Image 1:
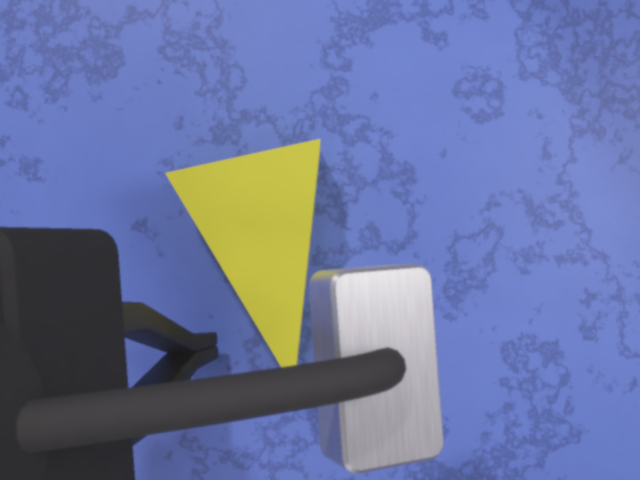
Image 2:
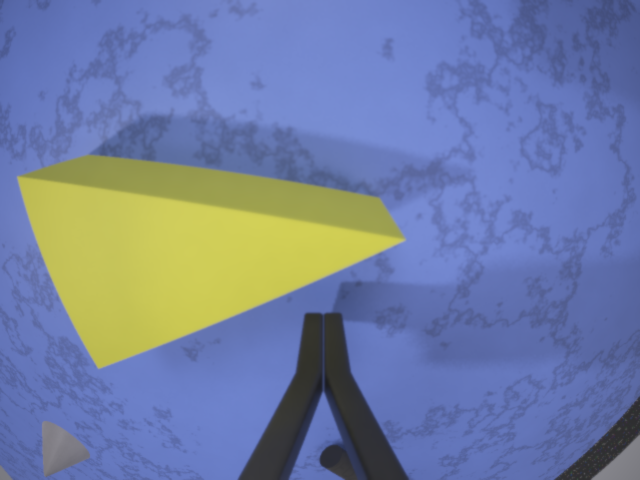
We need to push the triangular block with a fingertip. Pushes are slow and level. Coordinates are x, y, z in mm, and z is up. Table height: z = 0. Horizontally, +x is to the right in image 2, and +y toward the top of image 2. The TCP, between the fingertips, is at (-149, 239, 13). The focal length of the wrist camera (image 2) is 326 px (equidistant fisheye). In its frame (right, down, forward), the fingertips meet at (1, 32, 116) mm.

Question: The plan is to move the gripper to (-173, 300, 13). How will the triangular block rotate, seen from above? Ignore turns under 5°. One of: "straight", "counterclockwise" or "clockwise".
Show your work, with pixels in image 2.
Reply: The push goes from (323, 327) to (242, 158).
In image 2, it goes mostly up.
The center of mass is at (161, 246). Projected to the push's height, it's at (169, 239).
The push's line passes right of the center of mass.
Pushing up, right of the center of mass, turns it counterclockwise.
Answer: counterclockwise

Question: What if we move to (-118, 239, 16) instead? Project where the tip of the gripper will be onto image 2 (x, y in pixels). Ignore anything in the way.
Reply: (406, 330)

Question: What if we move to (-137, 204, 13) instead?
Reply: (349, 389)

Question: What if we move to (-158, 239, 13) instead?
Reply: (298, 326)

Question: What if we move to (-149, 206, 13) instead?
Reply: (322, 387)

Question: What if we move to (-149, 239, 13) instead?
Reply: (321, 327)
